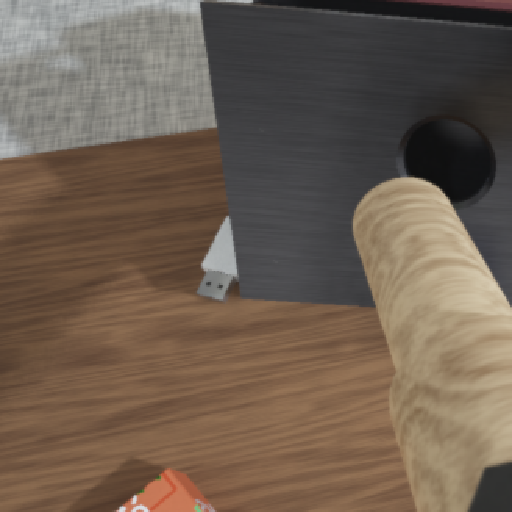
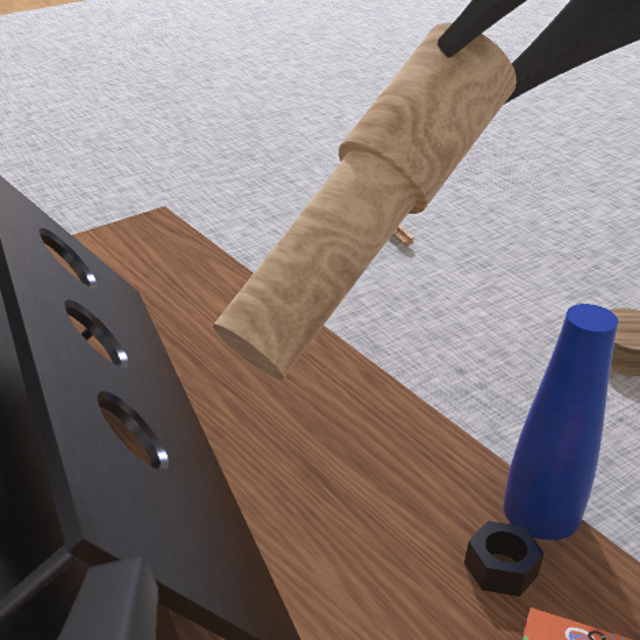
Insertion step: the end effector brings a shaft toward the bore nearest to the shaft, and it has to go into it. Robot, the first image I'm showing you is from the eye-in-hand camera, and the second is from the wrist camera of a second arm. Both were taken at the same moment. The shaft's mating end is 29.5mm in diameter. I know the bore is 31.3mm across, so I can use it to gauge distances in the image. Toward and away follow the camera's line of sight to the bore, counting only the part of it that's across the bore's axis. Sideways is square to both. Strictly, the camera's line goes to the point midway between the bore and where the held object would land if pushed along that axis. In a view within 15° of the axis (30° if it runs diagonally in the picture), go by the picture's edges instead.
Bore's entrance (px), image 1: (446, 164)
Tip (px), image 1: (404, 223)
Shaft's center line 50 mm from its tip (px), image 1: (445, 316)
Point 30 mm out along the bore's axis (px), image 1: (433, 194)
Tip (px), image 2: (247, 352)
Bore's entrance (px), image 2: (133, 430)
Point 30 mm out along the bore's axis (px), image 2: (197, 374)
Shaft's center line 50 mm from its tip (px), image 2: (335, 238)
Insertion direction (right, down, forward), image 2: [-0.74, 0.65, 0.16]
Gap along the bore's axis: 48.6 mm
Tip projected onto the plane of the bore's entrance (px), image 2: (142, 444)
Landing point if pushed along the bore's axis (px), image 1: (431, 170)
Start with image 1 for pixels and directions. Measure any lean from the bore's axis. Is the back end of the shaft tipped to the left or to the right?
right
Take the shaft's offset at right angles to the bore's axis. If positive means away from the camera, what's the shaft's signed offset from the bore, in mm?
+4.7 mm
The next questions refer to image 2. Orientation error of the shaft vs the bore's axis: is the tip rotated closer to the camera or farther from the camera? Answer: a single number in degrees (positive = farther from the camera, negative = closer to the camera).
-20
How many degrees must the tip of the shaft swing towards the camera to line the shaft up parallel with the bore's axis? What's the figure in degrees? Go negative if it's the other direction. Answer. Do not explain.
-20
